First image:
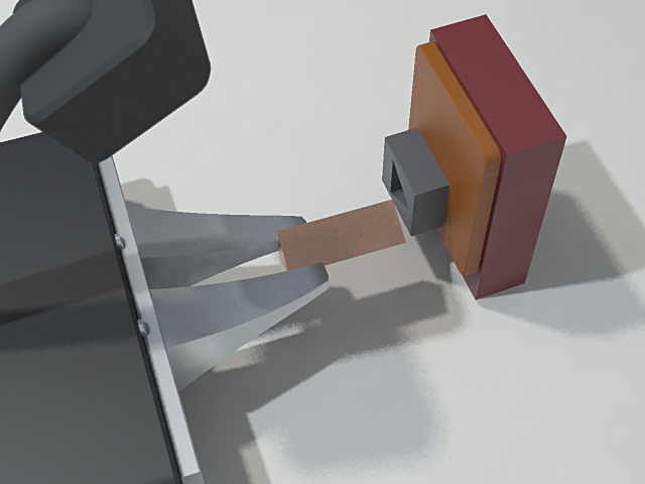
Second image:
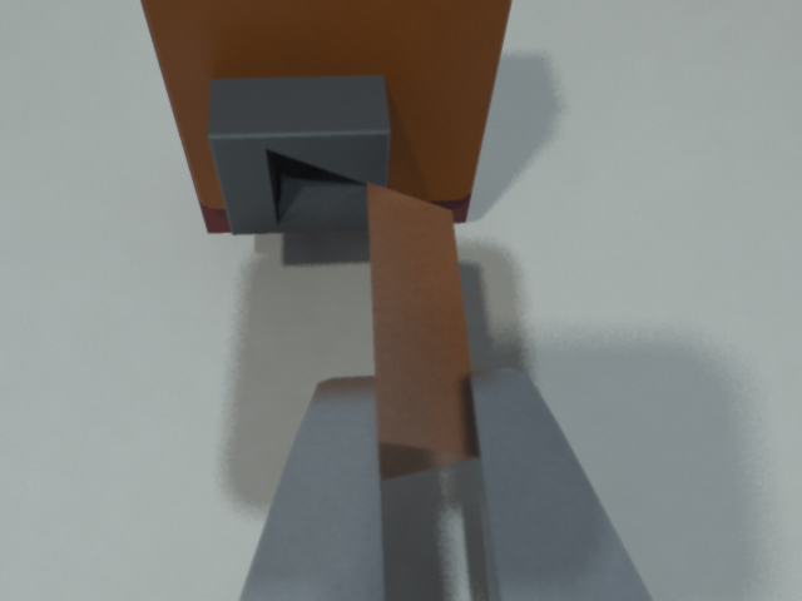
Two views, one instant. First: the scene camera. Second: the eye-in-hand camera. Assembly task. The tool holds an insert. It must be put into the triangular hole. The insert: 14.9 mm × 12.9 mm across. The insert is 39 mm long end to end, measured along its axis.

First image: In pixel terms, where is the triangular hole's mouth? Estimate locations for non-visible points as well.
x=397, y=187
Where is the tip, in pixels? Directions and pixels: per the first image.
x=396, y=223
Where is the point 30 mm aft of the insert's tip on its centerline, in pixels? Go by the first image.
x=309, y=247
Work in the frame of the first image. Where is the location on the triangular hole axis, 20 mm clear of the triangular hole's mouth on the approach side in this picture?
x=342, y=204
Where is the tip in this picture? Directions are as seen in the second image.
x=396, y=213
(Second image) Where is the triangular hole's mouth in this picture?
x=305, y=188
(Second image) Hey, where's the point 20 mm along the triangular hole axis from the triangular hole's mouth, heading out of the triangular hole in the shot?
x=308, y=295
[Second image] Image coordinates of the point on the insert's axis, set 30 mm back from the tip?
x=408, y=391
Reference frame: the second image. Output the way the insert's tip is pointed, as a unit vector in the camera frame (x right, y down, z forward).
[-0.06, -0.85, 0.52]
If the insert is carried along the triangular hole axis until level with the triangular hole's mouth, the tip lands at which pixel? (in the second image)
x=393, y=182
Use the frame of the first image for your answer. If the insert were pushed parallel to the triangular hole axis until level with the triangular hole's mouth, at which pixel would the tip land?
x=414, y=217
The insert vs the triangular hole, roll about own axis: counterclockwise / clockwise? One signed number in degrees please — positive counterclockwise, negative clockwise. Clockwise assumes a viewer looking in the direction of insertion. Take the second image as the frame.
+3
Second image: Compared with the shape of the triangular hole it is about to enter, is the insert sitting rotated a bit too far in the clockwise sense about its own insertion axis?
No
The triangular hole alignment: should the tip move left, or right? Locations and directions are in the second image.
Left
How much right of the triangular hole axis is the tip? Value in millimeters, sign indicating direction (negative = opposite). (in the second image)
+13.9
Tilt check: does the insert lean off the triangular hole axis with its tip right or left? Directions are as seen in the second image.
Right
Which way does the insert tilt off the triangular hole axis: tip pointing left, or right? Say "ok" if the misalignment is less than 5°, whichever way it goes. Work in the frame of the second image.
ok
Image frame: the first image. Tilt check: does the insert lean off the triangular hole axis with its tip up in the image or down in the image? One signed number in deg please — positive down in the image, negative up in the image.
+2
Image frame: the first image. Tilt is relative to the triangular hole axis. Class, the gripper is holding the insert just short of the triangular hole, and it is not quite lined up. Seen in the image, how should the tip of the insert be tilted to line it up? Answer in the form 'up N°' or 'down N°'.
up 2°
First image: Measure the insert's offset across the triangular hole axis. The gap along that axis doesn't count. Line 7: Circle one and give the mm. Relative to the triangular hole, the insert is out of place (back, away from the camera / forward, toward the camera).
Forward, toward the camera, 8.2 mm
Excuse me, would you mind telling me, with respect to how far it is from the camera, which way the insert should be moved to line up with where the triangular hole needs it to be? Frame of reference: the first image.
Farther from the camera
